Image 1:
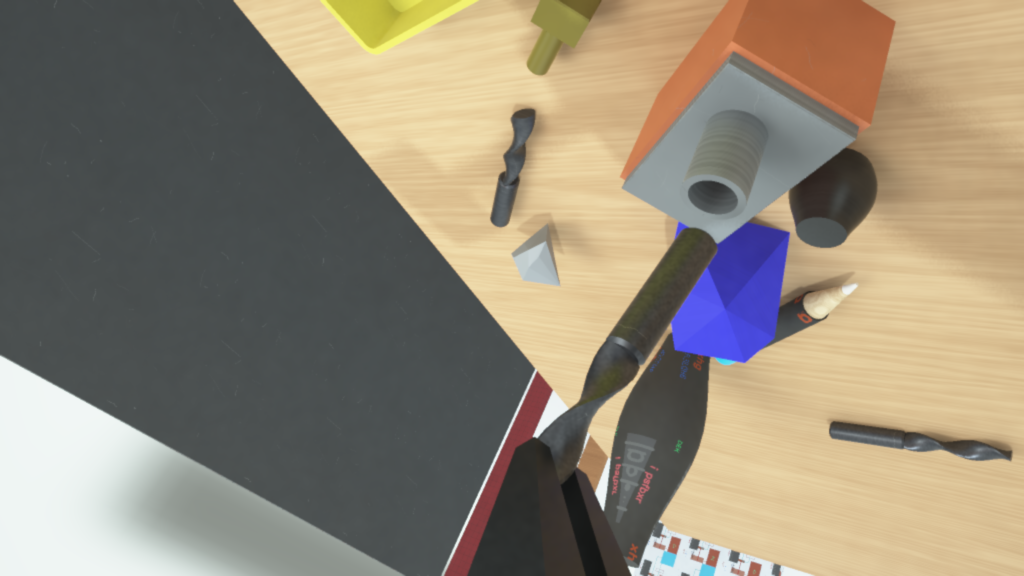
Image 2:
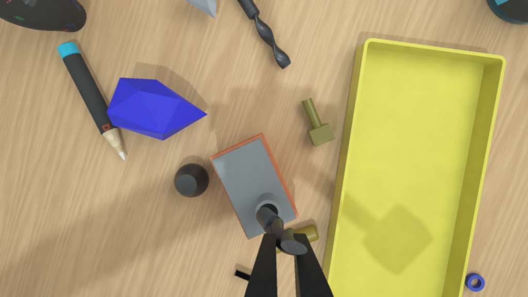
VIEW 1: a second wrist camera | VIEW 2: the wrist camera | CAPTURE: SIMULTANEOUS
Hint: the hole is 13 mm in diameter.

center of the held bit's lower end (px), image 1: [700, 239]
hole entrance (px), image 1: [712, 197]
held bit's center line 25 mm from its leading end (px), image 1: [651, 311]
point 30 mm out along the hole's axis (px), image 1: [678, 290]
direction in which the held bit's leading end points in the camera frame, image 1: [0.57, -0.72, 0.38]
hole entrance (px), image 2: [268, 213]
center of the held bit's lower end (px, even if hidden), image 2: [264, 215]
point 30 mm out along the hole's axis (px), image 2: [268, 227]
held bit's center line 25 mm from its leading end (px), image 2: [270, 221]
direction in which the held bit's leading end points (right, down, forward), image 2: [-0.13, 0.06, 0.99]
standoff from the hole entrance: 11.7 mm
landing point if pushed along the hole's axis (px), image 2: [264, 210]
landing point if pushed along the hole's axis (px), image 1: [712, 205]

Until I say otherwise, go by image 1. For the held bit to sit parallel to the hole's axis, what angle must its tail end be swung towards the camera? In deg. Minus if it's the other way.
0

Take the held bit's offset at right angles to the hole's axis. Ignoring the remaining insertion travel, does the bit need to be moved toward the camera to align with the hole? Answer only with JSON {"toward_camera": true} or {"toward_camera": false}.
{"toward_camera": true}

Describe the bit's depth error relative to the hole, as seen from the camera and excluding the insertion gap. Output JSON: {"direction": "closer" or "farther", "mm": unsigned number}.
{"direction": "farther", "mm": 3.0}

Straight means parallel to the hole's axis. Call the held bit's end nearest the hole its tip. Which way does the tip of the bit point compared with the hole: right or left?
Right

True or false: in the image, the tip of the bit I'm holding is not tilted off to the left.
True
